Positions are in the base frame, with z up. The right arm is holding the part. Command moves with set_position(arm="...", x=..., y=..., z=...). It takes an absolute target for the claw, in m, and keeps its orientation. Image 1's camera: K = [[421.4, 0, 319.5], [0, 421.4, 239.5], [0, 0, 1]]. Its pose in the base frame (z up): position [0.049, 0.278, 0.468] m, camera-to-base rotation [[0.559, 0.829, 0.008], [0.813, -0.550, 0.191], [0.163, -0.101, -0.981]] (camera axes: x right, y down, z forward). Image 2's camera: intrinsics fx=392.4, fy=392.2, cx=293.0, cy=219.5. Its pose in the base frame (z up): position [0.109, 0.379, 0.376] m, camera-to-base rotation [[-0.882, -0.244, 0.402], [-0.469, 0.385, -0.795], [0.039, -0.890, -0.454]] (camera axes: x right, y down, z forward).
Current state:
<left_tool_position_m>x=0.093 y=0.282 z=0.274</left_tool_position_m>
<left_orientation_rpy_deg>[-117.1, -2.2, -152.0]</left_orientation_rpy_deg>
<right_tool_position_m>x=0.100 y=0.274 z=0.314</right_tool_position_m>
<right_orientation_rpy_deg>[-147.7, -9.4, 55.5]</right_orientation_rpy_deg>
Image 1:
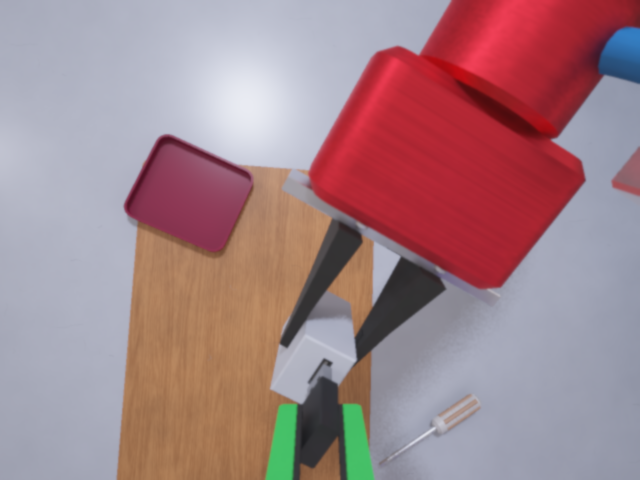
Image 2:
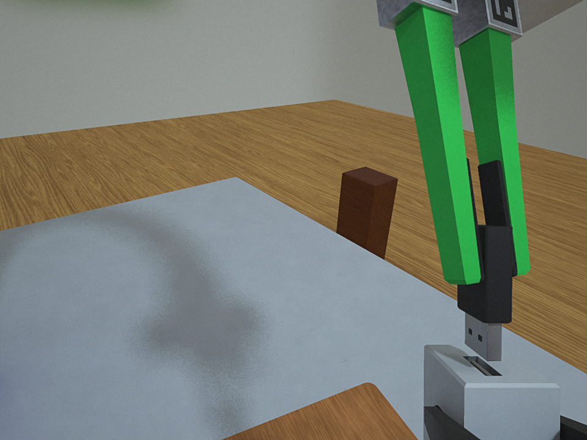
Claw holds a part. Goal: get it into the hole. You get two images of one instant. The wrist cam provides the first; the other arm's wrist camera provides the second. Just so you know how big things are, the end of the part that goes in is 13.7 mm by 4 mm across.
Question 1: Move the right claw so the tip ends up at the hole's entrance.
set_position(arm="right", x=0.099, y=0.275, z=0.311)

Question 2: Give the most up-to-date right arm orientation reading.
[-147.7, -9.4, 55.5]
